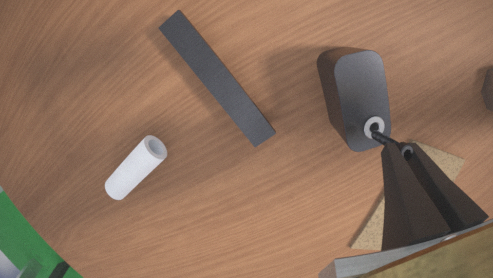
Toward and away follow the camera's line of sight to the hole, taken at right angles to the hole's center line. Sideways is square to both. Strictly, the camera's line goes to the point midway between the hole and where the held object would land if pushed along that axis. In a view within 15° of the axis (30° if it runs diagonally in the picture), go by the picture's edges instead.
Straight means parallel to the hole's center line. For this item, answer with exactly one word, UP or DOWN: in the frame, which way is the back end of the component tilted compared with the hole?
UP

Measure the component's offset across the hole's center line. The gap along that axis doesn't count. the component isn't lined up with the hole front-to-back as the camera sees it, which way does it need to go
back, away from the camera

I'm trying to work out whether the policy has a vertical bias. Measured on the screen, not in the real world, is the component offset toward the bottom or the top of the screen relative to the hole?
Bottom

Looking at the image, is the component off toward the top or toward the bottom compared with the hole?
It's off toward the bottom of the image.
